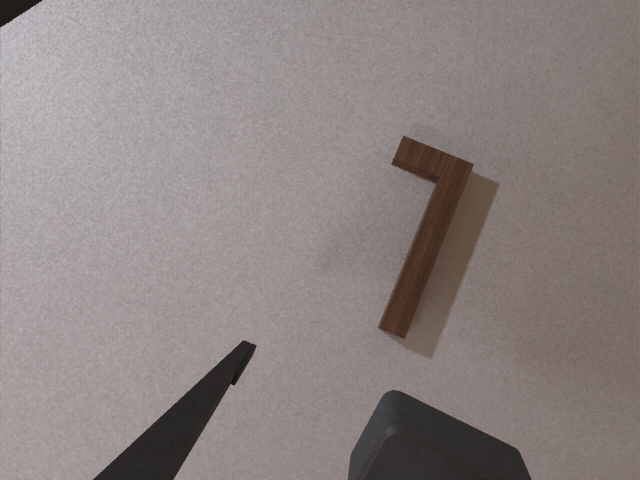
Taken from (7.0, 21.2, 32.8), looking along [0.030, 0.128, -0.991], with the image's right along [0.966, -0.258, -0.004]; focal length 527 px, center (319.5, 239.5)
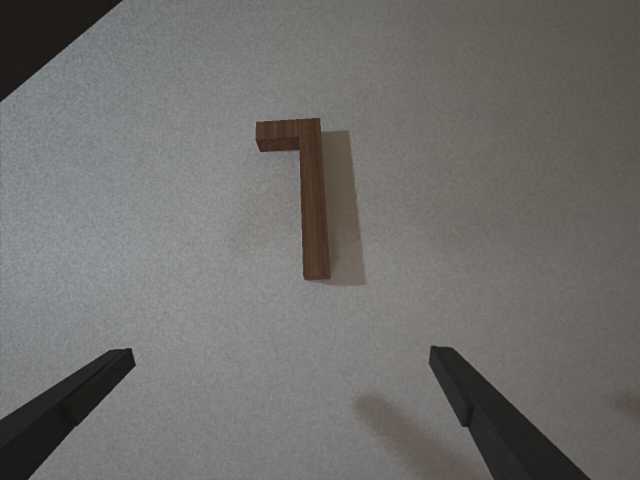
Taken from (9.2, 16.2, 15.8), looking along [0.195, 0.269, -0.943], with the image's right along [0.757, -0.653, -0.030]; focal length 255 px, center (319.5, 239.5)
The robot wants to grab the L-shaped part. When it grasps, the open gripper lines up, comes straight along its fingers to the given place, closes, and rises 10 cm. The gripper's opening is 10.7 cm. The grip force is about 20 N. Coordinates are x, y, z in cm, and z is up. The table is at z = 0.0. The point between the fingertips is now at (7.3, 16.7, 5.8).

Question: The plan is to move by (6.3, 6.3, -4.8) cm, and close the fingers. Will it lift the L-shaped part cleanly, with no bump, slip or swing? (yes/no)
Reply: yes

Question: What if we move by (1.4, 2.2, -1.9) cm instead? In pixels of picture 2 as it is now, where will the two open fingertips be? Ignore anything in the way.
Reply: (168, 291) and (396, 288)

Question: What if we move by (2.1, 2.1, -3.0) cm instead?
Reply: (194, 287) and (402, 284)

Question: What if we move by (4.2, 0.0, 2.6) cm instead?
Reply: (198, 264) and (559, 259)

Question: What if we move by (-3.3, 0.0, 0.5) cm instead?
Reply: (31, 430) and (363, 431)
